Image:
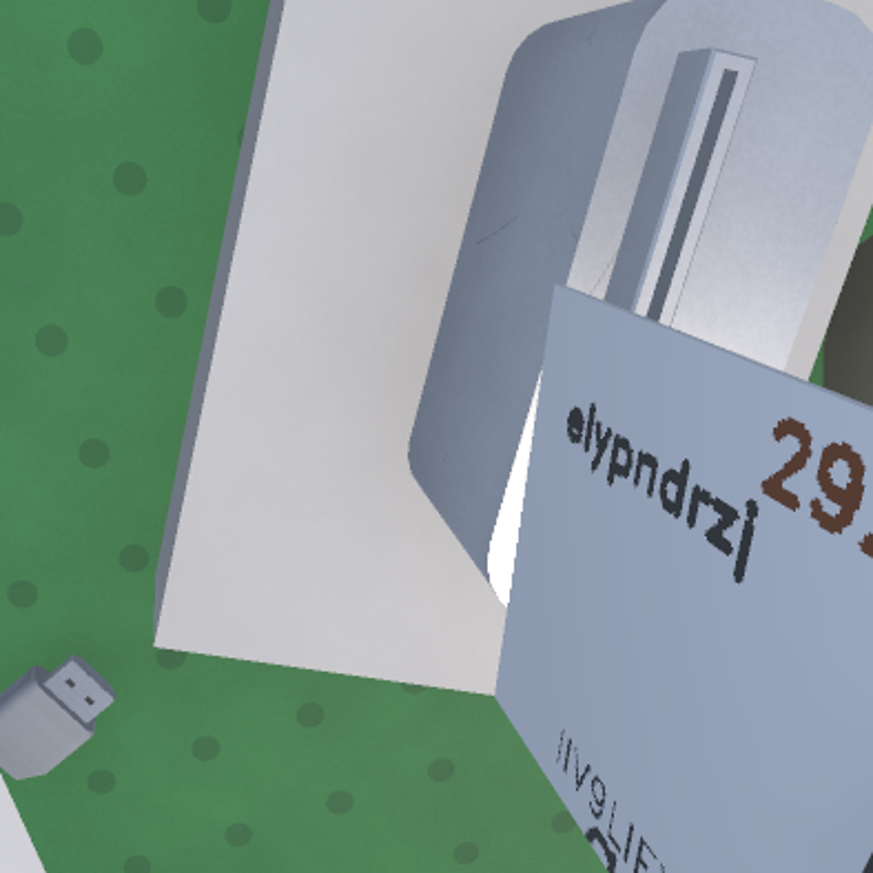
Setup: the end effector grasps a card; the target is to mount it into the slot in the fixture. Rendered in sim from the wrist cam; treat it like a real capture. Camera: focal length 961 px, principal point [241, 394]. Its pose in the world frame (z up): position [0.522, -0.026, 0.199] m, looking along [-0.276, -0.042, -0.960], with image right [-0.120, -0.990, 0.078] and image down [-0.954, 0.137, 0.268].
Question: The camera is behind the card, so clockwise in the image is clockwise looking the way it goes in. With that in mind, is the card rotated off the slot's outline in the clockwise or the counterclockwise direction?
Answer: It's rotated off in the counterclockwise direction.
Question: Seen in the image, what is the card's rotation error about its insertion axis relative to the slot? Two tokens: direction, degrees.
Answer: anticlockwise 8.7
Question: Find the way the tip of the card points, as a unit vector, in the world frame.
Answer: [0.03, 0.05, -1.00]
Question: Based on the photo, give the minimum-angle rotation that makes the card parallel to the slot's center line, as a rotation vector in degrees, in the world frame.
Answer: [-3, 2, 0]
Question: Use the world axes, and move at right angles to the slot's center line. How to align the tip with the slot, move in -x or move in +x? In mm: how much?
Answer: +x, 21 mm
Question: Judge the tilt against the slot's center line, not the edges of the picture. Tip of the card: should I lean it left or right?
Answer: Right.
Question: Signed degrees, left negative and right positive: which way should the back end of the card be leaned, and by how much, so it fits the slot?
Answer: -3.0°
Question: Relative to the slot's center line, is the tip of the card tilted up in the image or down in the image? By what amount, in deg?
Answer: up, 1.2°
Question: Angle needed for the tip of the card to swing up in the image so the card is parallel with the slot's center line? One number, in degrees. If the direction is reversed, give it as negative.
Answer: -1.2
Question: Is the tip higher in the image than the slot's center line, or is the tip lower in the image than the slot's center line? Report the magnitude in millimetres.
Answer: lower, 24 mm
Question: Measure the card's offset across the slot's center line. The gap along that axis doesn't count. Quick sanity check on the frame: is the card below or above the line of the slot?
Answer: Below
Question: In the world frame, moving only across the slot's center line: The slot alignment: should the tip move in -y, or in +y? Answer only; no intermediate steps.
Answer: -y
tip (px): [525, 502]
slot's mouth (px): [659, 297]
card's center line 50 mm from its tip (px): [808, 773]
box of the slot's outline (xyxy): [589, 72, 737, 497]
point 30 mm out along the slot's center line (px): [816, 351]
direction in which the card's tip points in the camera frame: [-0.13, -0.29, 0.95]
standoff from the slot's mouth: 8 mm
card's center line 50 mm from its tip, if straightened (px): [776, 764]
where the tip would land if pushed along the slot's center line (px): [503, 480]
